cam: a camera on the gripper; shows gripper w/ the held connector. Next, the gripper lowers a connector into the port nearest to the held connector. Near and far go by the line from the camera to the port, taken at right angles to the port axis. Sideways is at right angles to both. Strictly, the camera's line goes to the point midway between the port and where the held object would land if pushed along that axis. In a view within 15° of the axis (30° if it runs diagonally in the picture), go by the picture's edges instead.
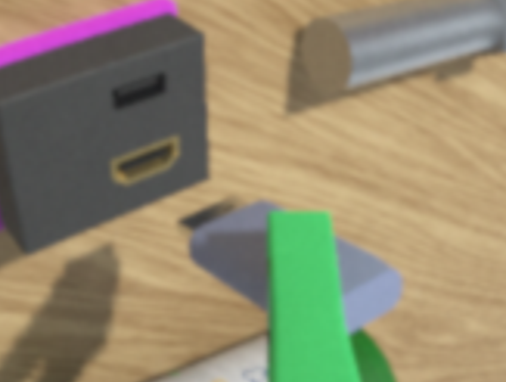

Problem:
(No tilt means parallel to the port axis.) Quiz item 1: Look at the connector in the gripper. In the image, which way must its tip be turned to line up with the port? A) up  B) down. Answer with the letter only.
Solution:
A
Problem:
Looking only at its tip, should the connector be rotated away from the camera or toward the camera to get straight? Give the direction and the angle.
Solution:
Toward the camera, 10°
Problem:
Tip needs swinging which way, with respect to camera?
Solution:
Toward the camera.
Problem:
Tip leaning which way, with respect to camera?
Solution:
Away from the camera.
